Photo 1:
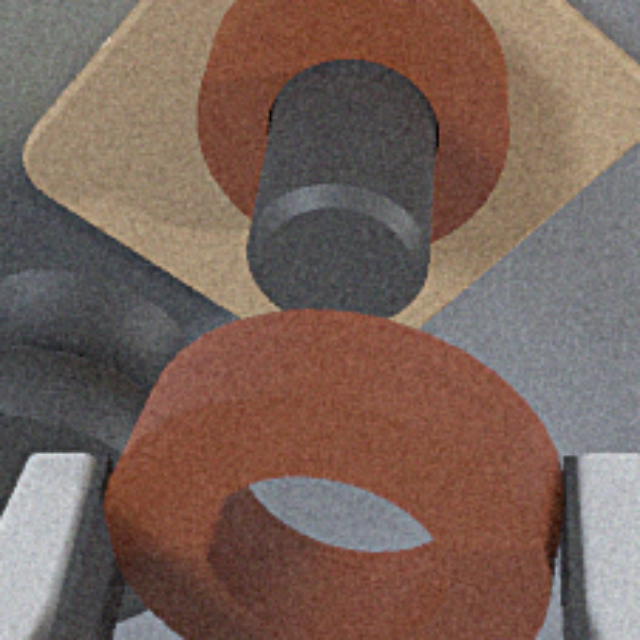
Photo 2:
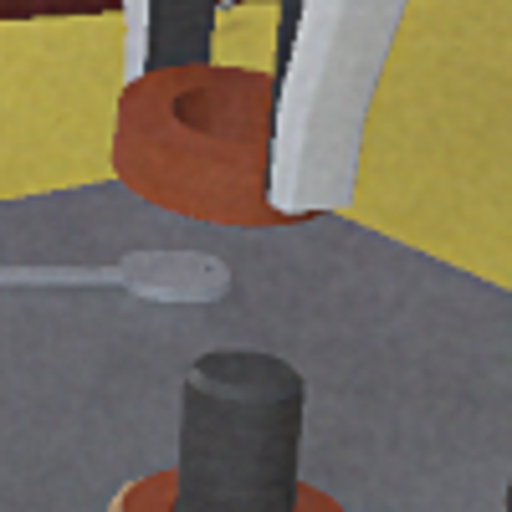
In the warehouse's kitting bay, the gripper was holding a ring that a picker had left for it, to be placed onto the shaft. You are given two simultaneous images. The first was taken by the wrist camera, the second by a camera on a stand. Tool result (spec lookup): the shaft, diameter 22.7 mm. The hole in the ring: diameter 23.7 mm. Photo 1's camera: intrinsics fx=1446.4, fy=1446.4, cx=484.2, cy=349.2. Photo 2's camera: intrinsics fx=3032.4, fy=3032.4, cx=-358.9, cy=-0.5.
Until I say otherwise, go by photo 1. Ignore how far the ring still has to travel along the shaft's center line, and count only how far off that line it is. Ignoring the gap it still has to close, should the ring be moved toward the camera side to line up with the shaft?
No

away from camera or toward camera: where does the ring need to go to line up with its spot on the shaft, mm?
away from camera, 4.6 mm

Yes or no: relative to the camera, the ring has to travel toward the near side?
No

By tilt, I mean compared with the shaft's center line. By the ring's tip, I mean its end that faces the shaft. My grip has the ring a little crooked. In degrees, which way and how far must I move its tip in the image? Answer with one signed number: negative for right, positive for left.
9°

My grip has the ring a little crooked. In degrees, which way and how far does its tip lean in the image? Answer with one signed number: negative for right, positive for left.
-9°

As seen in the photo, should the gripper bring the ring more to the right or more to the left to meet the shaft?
It should bring it more to the left.

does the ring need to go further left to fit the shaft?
yes
